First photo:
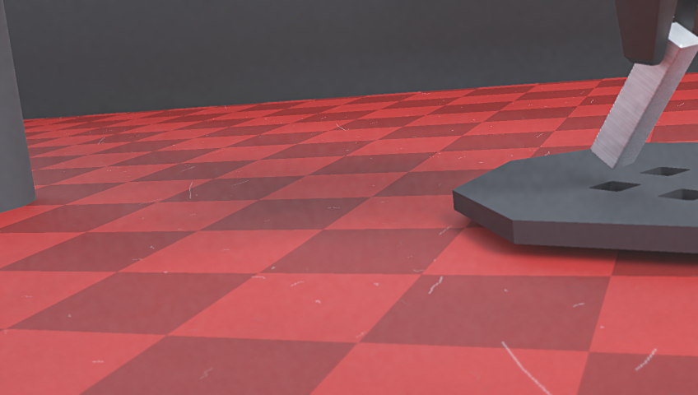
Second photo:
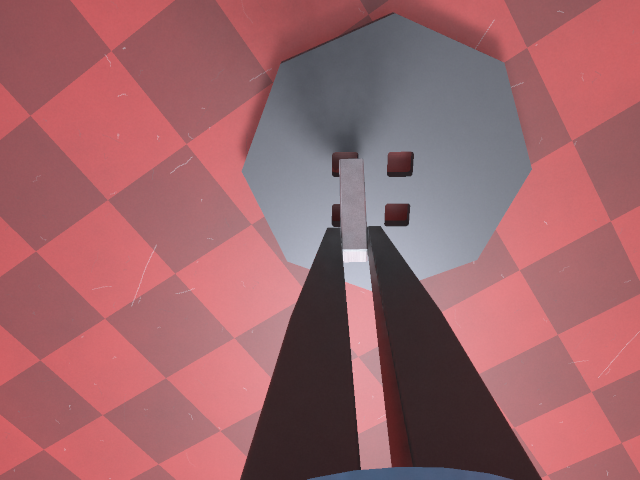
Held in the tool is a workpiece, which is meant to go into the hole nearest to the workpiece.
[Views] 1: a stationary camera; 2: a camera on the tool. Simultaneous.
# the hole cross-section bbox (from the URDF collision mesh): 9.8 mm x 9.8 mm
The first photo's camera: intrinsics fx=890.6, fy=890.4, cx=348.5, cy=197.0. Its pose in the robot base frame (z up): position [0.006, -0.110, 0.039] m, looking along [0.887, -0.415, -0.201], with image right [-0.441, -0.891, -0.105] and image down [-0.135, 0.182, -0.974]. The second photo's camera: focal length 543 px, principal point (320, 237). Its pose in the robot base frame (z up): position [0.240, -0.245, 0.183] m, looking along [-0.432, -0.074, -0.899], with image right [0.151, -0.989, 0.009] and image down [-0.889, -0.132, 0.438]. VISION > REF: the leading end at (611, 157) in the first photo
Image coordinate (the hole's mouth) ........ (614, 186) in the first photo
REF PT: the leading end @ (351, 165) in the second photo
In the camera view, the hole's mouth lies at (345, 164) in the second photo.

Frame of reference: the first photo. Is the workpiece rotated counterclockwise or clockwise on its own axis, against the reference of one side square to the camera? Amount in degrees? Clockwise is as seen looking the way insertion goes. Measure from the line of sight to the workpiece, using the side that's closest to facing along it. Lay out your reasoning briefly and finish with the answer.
Across its leading end, its midline runs from (600, 148) to (621, 166)
Square to the camera, that would run from (597, 150) to (624, 163)
So it's rolled about 26° clockwise
=> 26° clockwise
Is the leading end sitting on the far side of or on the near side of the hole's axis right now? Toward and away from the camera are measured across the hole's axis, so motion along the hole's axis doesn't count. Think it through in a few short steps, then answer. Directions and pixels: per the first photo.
The first photo: leading end at (611, 157), hole at (614, 186)
The second photo: leading end at (351, 165), hole at (345, 164)
Let g be the gap along the axis, d the offset away from the first photo's camera, and s the offset to the right in the first photo
s ≈ -0.6 mm
In the first photo it looks 7.5 mm out along the axis: 0.98 g + 0.21 d = 7.5
In the second photo it looks 2.1 mm across the axis (right is positive): 0.87 d + 0.5 s = 2.1
Solving: g = 7.1 mm, d = 2.8 mm
=> Far side
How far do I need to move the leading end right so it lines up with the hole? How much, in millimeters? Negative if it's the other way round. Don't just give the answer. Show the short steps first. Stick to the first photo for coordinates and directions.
Leading end at (611, 157), hole at (614, 186)
Gap along the axis ≈ 7.1 mm
Pushed straight in, it lands at (612, 184)
Its miss has a component of 2.2 px left
Scale that way ≈ 4.07 px/mm
Offset = 2.2 / 4.07 = 0.5 mm
=> 0.5
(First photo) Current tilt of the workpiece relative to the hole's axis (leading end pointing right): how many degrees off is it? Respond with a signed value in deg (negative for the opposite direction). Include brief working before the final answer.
Leading end at (611, 157)
30 mm back along its center line: (664, 59)
If it were straight, that would be at (605, 38)
The difference has a component of 57.1 px right
At about 4.35 px/mm, that's 57.1 / 4.35 = 13.1 mm
Its tail end leans asin(13.1 / 30) = 26° that way, so its leading end points left
=> -26
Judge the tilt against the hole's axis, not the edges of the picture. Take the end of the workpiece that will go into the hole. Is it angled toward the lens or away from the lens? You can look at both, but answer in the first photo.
Away from the lens
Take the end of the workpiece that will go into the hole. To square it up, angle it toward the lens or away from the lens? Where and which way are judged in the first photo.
Toward the lens
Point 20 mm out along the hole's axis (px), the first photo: (611, 108)
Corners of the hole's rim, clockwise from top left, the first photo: (586, 188), (611, 180), (643, 184), (618, 191)
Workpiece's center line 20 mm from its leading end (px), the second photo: (352, 212)
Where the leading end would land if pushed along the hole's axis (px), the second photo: (350, 159)
